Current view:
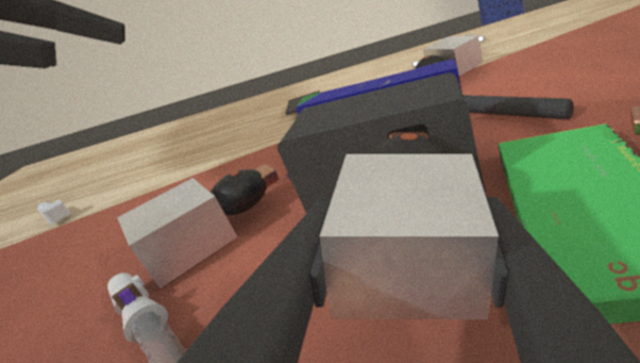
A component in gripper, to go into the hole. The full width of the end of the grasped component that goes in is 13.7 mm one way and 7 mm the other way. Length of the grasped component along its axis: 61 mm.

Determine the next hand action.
Turn the component 14° counterclockwise, as seen from its rear end. Then guide it straight in.
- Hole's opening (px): x=409, y=138
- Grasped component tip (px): x=409, y=141
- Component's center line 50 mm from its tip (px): x=409, y=240
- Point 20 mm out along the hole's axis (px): x=409, y=167
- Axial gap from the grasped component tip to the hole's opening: 2 mm
